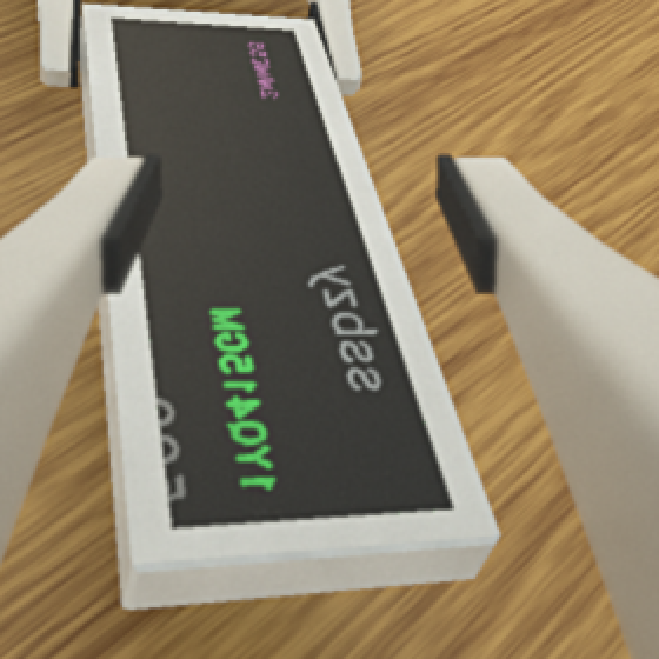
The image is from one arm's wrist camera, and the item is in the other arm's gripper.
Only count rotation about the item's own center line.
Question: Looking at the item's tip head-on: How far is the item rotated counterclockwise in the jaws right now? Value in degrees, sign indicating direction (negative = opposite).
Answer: -4
